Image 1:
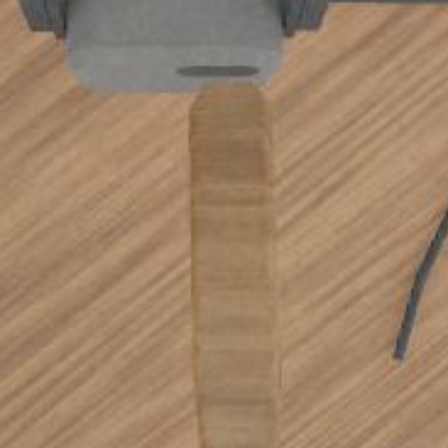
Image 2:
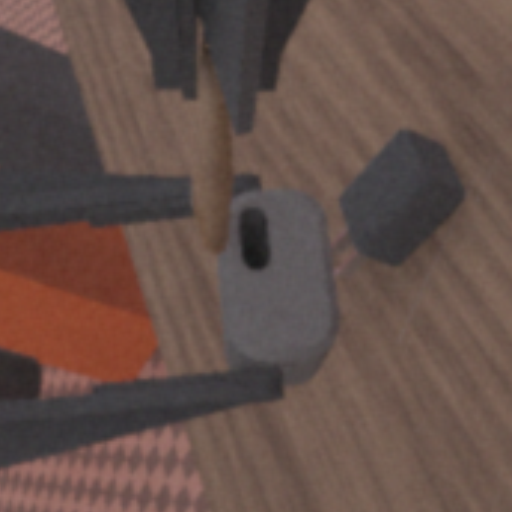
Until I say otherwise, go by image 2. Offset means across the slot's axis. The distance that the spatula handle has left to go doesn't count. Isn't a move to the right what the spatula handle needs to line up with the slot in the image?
Yes
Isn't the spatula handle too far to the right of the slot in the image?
No
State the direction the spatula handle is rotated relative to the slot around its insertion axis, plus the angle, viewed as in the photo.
counterclockwise, 11°
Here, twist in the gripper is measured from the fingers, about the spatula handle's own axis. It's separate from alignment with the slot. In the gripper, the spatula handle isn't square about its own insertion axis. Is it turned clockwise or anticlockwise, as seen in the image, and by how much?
anticlockwise, 16°
